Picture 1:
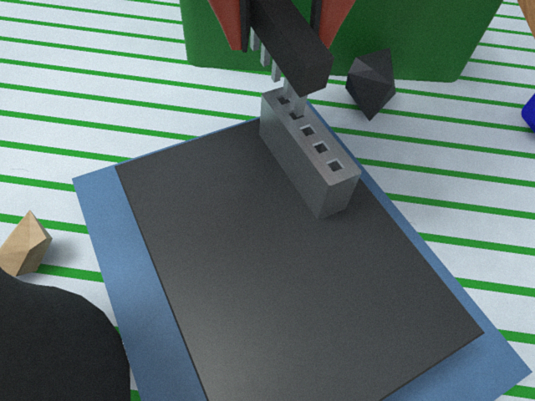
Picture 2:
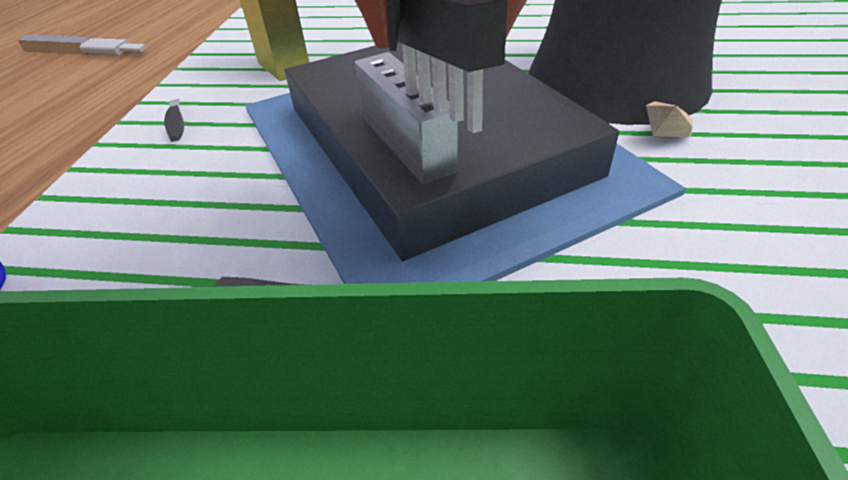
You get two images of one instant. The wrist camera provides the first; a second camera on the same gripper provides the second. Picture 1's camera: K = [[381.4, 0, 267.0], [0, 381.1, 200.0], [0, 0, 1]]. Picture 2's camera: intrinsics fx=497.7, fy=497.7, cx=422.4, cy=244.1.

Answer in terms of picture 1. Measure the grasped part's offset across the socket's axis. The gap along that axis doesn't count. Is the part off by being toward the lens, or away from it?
Away from the lens, 19.5 mm.
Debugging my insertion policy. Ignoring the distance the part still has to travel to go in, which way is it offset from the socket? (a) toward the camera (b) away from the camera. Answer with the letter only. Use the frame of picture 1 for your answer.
b
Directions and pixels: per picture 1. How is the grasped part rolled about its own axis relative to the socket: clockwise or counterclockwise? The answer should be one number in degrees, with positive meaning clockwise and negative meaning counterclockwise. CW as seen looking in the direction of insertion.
0
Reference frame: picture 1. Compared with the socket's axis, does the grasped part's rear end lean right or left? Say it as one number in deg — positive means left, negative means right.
-1
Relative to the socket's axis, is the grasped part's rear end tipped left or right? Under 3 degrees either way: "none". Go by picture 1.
none
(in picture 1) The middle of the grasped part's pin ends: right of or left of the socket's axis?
left
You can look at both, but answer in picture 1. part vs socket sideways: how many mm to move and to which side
13.2 mm, right
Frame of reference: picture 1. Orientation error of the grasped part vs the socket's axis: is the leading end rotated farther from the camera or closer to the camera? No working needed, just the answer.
farther
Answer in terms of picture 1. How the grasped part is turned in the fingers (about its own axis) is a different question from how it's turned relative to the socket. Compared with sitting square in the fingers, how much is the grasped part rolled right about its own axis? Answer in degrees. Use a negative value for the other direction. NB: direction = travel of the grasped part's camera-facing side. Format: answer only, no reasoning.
30
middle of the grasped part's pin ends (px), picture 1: (275, 79)
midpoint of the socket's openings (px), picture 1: (308, 130)
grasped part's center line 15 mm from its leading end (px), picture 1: (279, 45)
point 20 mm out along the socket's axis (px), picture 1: (318, 79)
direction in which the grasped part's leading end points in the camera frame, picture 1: [-0.06, 0.41, 0.91]
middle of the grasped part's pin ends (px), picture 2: (440, 110)
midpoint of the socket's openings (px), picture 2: (402, 83)
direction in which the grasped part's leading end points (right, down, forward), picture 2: [0.06, 0.82, 0.57]
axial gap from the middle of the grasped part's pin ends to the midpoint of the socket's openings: 2.7 mm
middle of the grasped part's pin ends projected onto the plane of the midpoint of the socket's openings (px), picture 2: (440, 119)
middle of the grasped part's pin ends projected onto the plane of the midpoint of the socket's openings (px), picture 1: (275, 85)
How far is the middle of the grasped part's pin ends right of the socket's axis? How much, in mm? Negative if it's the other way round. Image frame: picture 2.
9.8
